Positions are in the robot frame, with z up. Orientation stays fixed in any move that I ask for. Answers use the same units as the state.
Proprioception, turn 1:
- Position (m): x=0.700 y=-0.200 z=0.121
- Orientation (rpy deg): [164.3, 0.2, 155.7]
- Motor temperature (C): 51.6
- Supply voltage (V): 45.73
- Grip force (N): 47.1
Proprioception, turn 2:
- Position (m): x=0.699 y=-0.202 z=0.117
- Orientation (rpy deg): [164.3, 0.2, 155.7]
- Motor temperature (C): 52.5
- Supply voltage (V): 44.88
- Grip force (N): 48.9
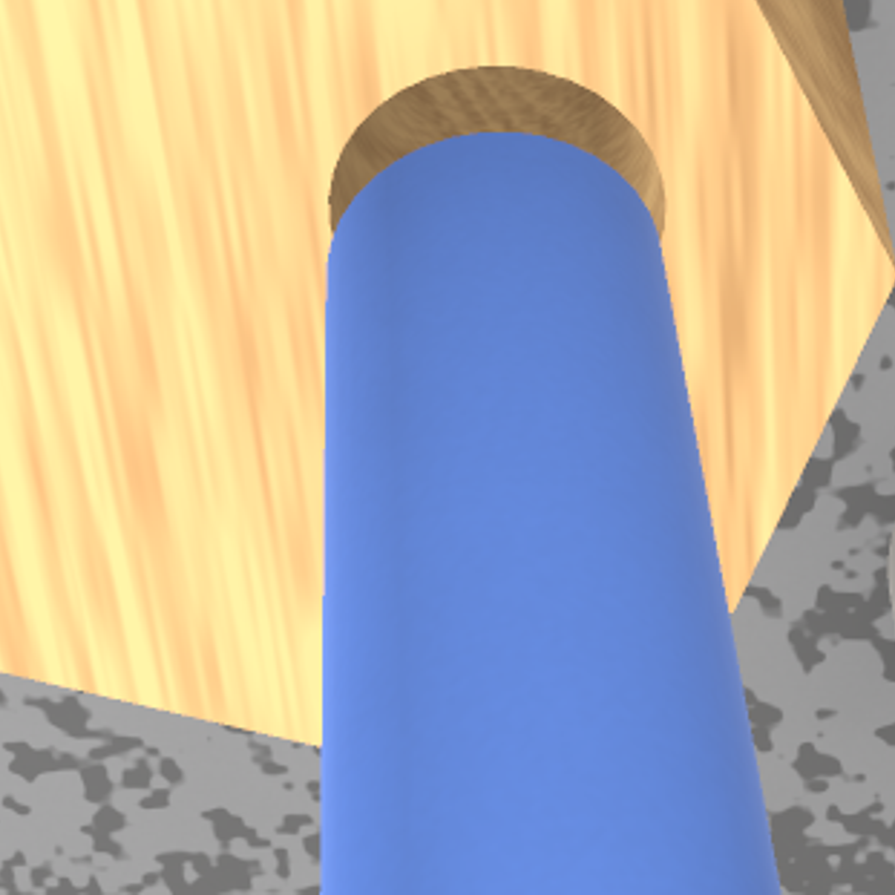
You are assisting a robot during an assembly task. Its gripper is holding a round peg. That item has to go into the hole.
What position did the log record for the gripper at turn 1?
x=0.700 y=-0.200 z=0.121
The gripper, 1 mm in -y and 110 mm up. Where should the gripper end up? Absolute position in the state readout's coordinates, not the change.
x=0.699 y=-0.203 z=0.227
